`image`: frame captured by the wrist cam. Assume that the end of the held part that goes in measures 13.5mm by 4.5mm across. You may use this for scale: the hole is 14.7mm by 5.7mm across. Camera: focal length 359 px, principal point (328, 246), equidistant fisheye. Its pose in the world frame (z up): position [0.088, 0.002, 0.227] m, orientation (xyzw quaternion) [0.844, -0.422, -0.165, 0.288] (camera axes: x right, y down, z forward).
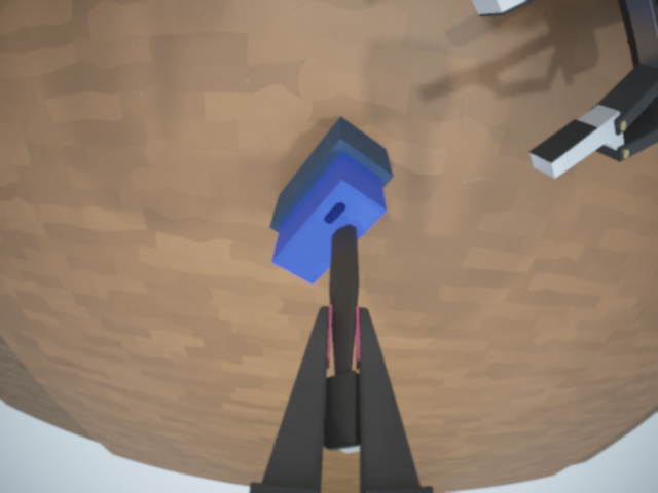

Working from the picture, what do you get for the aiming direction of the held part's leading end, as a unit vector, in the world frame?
[0.01, 0.01, -1.00]
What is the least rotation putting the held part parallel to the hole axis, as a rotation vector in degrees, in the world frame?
[-1, 1, 0]
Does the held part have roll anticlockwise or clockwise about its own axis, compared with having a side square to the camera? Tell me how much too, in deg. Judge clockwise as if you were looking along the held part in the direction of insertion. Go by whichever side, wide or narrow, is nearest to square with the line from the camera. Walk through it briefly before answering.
Across its leading end, its midline runs from (337, 231) to (351, 225)
Square to the camera, that would run from (335, 228) to (352, 228)
So it's rolled about 29° anticlockwise
Final answer: 29° anticlockwise
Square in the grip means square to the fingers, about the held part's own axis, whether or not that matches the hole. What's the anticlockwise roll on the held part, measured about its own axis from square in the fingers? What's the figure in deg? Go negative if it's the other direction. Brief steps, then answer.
Across its leading end, its midline runs from (337, 231) to (351, 225)
Square in the fingers, that would run from (335, 228) to (352, 228)
So it's rolled about 32° anticlockwise
Final answer: +32
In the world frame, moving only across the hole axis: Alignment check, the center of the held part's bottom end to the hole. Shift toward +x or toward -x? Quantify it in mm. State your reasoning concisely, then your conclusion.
Move to the right ≈ -4.8 mm, along [0.59, -0.81, 0.00]
Move further from the camera ≈ -4.5 mm, along [-0.81, -0.59, 0.00]
x: -4.8 × 0.59 + -4.5 × -0.81 = 0.8 mm
Final answer: 0.8 mm +x
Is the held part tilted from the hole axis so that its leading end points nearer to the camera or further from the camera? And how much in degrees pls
1° nearer
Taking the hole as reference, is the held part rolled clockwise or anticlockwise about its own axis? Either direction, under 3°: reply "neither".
Clockwise
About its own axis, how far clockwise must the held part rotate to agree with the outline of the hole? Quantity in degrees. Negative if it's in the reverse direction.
-23
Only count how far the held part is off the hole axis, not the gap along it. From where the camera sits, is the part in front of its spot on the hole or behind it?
behind
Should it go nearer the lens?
Yes
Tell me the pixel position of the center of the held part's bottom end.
(344, 228)
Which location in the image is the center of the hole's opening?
(334, 213)
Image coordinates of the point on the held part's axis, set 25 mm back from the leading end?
(344, 262)
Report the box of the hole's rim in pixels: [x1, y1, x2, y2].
[323, 202, 346, 223]
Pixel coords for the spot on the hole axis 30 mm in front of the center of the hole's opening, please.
(333, 251)
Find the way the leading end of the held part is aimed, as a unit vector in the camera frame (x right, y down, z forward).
[0.03, -0.64, 0.77]
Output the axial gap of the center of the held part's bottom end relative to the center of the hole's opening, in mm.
6.5
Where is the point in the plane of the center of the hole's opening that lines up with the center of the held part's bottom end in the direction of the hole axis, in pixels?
(344, 220)
